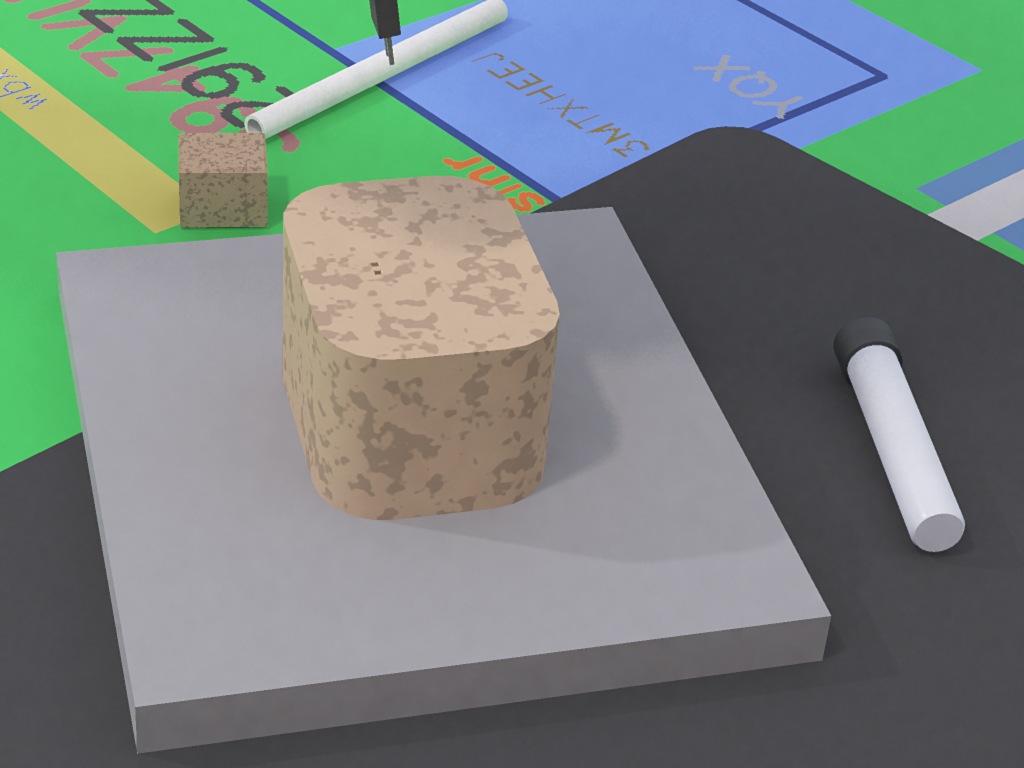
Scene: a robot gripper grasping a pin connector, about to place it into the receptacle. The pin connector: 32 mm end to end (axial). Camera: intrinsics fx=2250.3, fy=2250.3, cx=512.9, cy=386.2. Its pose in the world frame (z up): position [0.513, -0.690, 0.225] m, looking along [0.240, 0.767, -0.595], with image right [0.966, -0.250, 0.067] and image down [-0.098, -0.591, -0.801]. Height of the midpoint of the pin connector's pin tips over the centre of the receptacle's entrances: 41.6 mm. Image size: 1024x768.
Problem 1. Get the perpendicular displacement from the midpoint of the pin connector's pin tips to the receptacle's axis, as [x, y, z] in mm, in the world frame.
[-0.4, 2.2, 0.0]
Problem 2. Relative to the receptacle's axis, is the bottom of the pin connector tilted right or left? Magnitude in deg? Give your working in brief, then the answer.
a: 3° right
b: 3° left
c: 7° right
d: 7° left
Bottom at (390, 59)
10 mm back along its center line: (383, 7)
If it were straight, that would be at (392, 2)
The difference has a component of 8.1 px left
At about 6.38 px/mm, that's 8.1 / 6.38 = 1.3 mm
Its back end leans asin(1.3 / 10) = 7° that way, so its bottom points right
Answer: c
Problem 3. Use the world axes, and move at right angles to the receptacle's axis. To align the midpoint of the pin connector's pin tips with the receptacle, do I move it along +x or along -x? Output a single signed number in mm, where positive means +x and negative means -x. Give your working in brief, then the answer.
Move right ≈ -0.9 mm, along [0.97, -0.22, 0.00]
Move farther from the camera ≈ 2.1 mm, along [0.22, 0.97, 0.00]
x: -0.9 × 0.97 + 2.1 × 0.22 = -0.4 mm
Answer: -0.4
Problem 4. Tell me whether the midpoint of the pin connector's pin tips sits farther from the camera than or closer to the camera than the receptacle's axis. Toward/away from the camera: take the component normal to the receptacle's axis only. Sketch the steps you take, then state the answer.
Bottom at (390, 59), receptacle at (376, 268)
Gap along the axis ≈ 41.6 mm
Pushed straight in, it lands at (381, 275)
Its miss has a component of 6.8 px closer to the camera
Scale that way ≈ 3.25 px/mm
Offset = 6.8 / 3.25 = 2.1 mm
Answer: Closer
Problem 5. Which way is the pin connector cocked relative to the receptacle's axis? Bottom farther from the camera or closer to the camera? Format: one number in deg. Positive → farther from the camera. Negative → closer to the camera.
7
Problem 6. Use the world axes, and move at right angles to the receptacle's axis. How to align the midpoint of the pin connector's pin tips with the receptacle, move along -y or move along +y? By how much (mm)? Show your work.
Move right ≈ -0.9 mm, along [0.97, -0.22, 0.00]
Move farther from the camera ≈ 2.1 mm, along [0.22, 0.97, 0.00]
y: -0.9 × -0.22 + 2.1 × 0.97 = 2.2 mm
Answer: +y, 2.2 mm
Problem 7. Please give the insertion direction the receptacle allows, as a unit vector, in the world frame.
[0.00, 0.00, -1.00]
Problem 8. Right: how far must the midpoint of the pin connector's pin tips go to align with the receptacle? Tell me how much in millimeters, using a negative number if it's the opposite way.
-0.9
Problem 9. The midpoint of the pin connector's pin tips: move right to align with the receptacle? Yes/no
No
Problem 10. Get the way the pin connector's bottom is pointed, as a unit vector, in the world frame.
[0.15, 0.10, -0.98]
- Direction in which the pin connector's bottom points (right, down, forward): [0.06, 0.72, 0.70]
